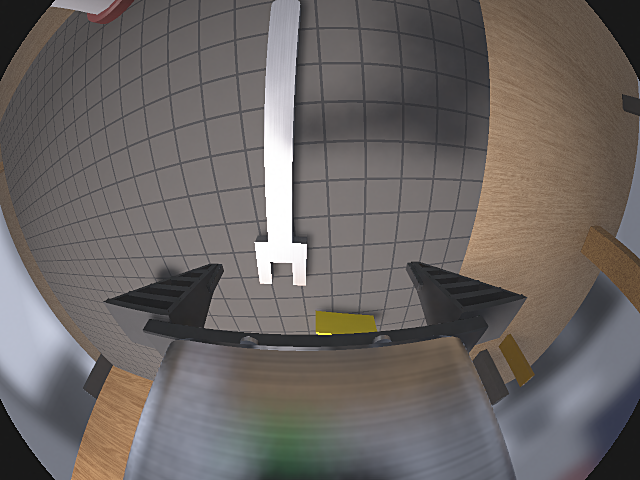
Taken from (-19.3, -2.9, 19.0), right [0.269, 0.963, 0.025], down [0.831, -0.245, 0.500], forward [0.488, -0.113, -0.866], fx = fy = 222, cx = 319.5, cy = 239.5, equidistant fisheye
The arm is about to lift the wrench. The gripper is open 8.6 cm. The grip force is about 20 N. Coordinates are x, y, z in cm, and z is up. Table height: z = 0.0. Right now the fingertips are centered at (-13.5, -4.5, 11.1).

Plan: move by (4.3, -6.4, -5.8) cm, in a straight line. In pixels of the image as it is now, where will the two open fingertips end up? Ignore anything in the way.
(209, 280) and (307, 282)

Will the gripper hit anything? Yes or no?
No

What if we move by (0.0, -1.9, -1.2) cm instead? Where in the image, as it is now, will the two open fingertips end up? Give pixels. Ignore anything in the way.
(203, 261) and (364, 261)

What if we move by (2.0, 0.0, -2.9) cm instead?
(253, 264) and (392, 262)

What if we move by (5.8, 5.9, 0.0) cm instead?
(367, 322) and (482, 306)

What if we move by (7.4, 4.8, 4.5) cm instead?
(364, 407) and (493, 374)

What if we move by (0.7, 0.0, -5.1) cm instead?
(253, 230) and (381, 229)

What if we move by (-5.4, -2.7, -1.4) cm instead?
(149, 175) and (319, 159)

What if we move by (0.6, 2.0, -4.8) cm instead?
(279, 222) and (409, 222)

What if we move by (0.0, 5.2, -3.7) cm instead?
(327, 206) and (457, 210)
